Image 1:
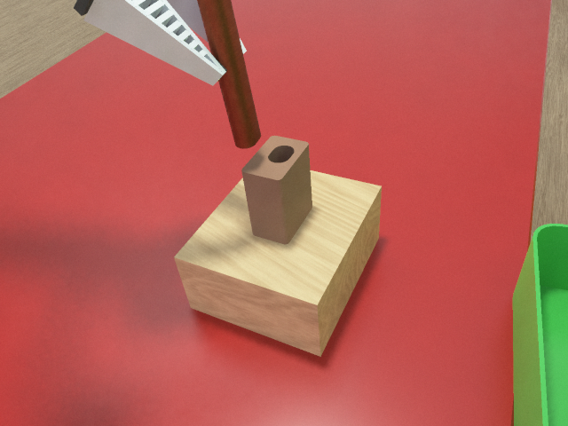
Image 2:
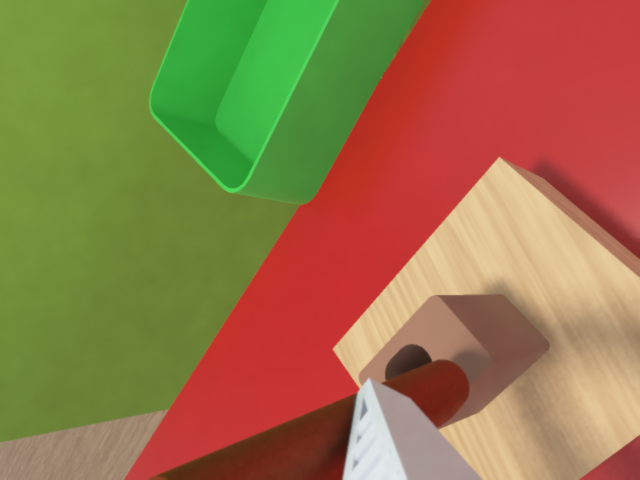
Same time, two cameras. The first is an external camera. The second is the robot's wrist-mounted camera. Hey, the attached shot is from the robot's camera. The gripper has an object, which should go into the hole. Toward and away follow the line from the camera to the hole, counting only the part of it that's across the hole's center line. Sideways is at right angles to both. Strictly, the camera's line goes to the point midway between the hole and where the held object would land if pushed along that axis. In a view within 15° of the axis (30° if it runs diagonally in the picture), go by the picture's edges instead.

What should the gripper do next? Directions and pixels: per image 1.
Swing the object's tail end 4° right and 3° towards the camera, pivoting on its tip. Roll it 6° clockwise, as seen from its tail end. Move the object 21.1 mm right and 3.4 mm away from the camera. Then push it straight in.
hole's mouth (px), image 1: x=281, y=154
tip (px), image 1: x=248, y=141
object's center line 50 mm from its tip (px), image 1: x=231, y=71
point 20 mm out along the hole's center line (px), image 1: x=278, y=129
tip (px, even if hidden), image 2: x=441, y=390
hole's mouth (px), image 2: x=408, y=371
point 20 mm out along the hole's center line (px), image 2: x=377, y=378
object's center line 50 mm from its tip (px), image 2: x=353, y=436
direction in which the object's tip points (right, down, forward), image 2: [0.59, 0.01, 0.80]
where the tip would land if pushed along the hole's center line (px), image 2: x=463, y=383
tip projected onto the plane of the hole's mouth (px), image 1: x=251, y=160
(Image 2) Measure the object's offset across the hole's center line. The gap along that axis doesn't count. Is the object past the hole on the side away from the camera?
No
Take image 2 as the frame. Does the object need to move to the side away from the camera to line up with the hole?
Yes
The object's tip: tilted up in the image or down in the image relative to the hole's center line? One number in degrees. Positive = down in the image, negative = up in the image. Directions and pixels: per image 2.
-5
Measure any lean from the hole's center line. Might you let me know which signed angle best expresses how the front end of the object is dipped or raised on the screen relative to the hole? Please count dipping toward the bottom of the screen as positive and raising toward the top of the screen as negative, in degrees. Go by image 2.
-5°
